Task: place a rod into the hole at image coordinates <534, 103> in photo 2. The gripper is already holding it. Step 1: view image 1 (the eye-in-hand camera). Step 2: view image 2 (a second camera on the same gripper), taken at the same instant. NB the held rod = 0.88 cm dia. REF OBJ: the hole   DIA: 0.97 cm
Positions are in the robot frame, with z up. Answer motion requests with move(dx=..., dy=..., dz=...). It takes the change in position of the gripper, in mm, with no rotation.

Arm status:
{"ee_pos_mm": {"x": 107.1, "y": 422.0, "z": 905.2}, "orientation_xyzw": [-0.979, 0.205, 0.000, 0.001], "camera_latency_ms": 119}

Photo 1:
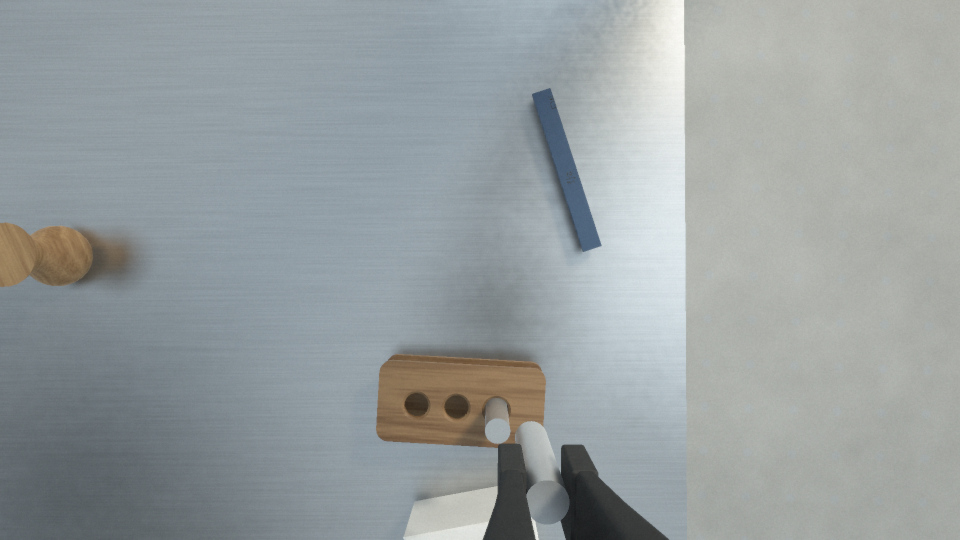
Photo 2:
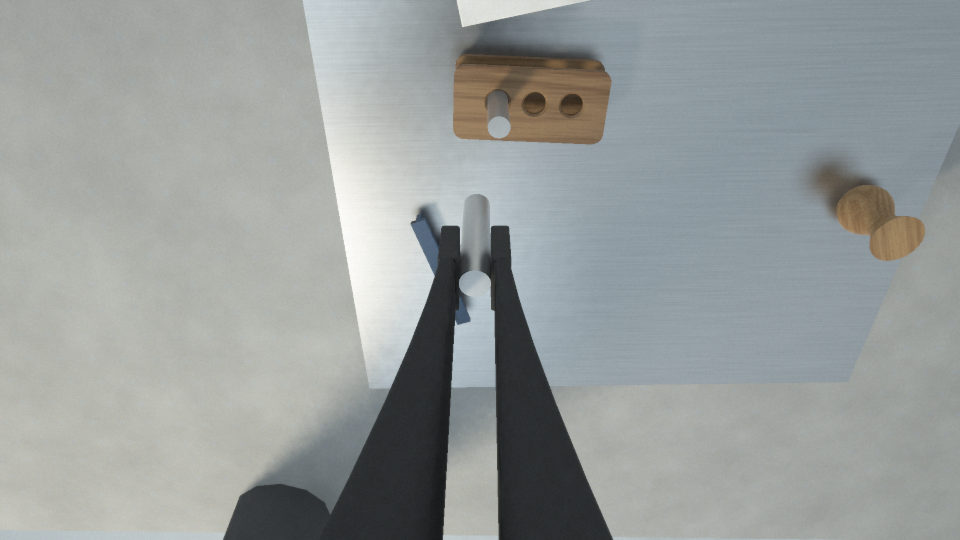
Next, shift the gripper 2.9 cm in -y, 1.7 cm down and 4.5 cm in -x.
move(dx=-45.0, dy=-29.0, dz=-17.0)
